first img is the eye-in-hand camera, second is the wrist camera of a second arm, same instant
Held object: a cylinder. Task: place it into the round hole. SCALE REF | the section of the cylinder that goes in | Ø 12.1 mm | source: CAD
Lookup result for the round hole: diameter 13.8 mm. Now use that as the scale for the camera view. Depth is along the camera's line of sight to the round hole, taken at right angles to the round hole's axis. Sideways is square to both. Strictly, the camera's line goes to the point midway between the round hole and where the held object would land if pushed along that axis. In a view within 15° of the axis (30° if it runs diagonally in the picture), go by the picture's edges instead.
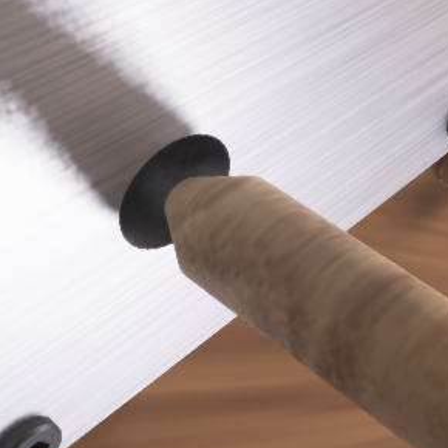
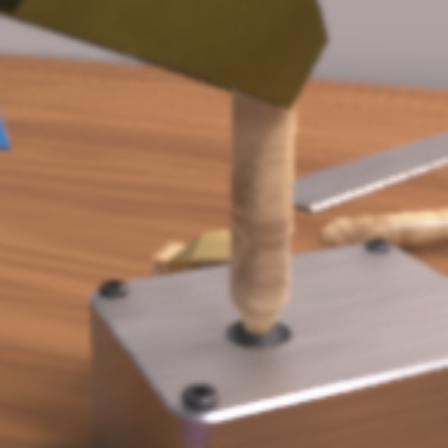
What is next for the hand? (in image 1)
It's lined up and straight, so push it straight in.
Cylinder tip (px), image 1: (184, 197)
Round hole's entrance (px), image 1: (177, 191)
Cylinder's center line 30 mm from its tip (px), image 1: (383, 336)
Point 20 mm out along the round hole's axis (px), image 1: (302, 278)
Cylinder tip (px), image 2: (258, 328)
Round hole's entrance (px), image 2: (258, 333)
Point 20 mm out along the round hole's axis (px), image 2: (260, 240)
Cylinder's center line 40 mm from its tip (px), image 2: (262, 137)
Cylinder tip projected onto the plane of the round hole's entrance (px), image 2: (258, 333)
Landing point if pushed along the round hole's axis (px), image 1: (177, 192)
